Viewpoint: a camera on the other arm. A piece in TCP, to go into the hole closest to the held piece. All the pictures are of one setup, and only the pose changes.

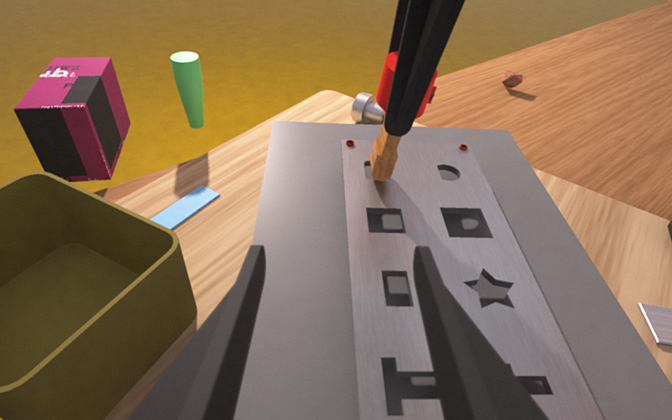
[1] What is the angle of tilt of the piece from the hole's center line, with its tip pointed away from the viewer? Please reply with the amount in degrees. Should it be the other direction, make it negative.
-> +1
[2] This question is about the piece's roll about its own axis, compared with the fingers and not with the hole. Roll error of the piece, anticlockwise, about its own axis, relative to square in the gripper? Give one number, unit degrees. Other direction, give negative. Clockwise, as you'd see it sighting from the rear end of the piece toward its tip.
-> +4
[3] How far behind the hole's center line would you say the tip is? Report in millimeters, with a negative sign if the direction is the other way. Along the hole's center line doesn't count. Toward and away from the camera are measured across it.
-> -5.5
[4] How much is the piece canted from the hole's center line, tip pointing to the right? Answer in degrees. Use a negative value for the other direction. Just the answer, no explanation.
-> -6

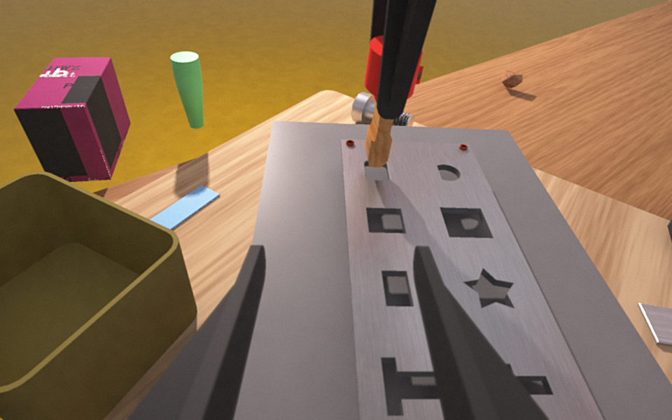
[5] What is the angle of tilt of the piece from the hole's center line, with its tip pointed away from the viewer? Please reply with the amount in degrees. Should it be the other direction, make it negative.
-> +1
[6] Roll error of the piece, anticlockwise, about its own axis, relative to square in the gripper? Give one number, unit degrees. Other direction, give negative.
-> 0
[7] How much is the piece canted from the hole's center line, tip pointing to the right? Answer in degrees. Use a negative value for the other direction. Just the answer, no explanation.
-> -2

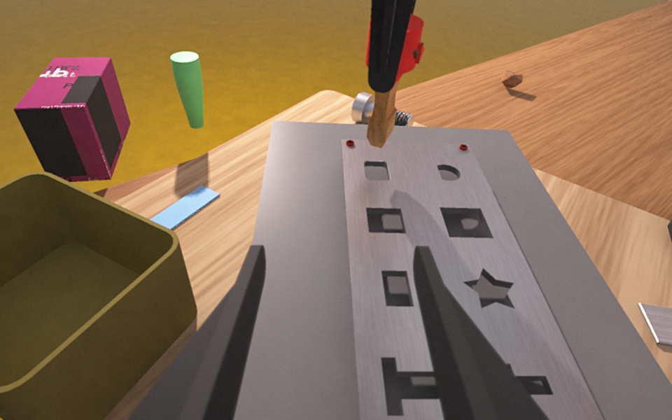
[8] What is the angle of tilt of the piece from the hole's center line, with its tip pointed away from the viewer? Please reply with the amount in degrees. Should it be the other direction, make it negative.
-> 0
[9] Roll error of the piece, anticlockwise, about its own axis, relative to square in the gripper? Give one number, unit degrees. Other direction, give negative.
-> -10
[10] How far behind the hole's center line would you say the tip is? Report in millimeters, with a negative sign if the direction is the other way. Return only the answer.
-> +5.8
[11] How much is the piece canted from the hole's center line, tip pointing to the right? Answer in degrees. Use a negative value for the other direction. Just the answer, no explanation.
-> 0

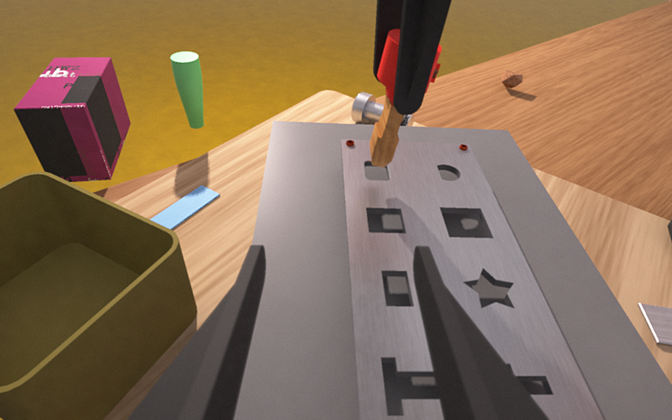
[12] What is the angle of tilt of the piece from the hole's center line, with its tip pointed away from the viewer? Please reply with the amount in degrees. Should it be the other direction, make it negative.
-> -3
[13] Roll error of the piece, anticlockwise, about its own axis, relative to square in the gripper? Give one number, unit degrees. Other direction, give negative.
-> -11
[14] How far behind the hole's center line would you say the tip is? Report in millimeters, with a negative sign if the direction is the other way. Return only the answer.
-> -8.1
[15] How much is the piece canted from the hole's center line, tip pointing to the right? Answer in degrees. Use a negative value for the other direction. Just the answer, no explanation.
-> -7
